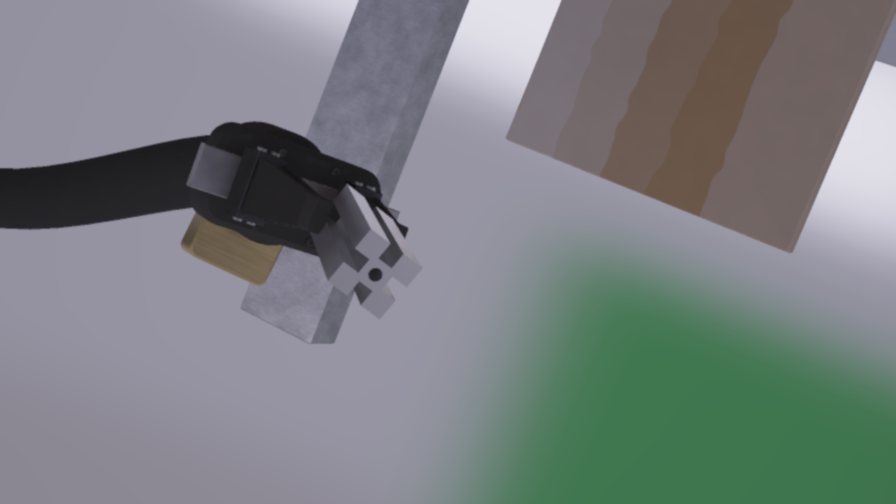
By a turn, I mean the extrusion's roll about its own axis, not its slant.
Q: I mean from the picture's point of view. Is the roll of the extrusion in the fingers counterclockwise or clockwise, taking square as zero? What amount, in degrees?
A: clockwise, 16 deg
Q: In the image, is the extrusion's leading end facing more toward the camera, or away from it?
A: toward
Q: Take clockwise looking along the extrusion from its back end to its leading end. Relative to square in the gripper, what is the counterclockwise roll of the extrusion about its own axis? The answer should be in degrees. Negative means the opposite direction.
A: 16
